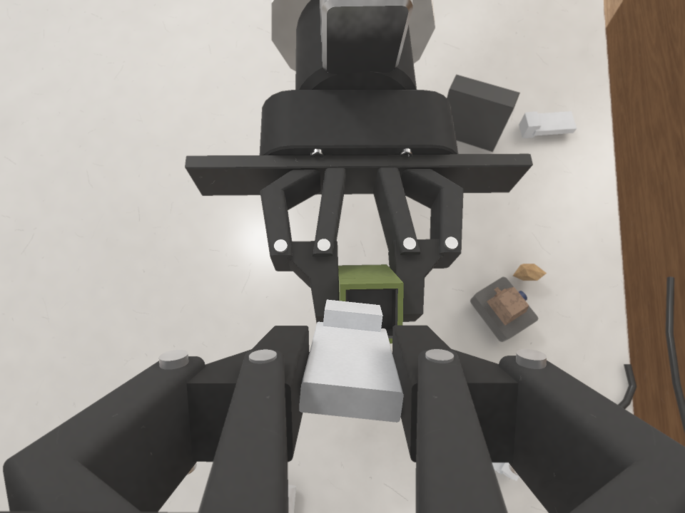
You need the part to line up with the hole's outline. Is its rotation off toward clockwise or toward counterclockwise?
It's off toward clockwise.
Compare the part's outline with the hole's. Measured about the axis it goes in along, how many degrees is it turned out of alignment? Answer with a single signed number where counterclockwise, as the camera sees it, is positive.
-6 degrees
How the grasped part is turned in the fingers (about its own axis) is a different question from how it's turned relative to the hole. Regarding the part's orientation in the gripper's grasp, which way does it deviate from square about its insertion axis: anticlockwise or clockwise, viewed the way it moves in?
Clockwise
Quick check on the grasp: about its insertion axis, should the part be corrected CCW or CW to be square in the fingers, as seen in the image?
CCW
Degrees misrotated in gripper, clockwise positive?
+6°
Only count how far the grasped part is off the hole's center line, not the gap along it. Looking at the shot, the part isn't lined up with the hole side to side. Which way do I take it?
Right
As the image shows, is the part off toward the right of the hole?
No
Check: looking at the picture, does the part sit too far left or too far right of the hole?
Too far left
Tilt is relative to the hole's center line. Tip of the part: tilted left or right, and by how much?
Right by 4°
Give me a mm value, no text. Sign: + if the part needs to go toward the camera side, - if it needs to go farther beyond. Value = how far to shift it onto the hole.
-2.3
